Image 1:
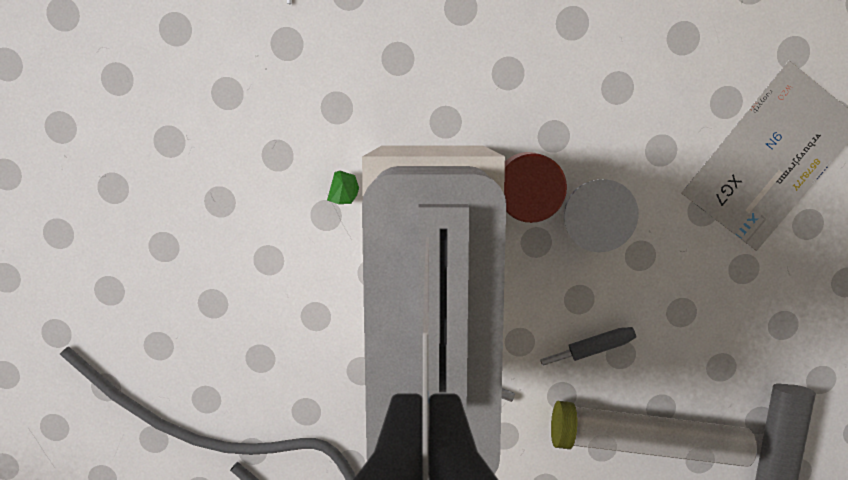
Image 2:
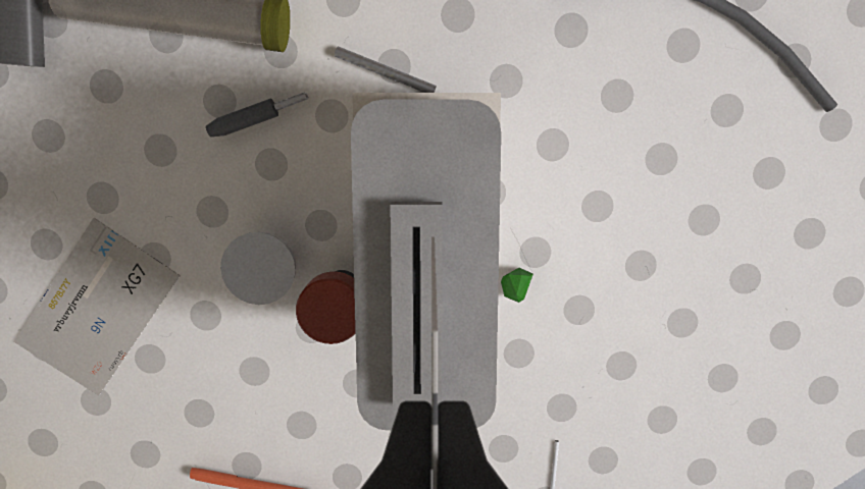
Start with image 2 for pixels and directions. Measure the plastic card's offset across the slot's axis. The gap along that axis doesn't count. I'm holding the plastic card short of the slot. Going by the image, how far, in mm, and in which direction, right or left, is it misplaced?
5.1 mm, right
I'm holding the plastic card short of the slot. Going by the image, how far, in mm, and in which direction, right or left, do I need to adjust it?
5.1 mm, left
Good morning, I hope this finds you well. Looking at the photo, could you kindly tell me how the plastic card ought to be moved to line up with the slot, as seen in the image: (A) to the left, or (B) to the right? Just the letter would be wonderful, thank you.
A
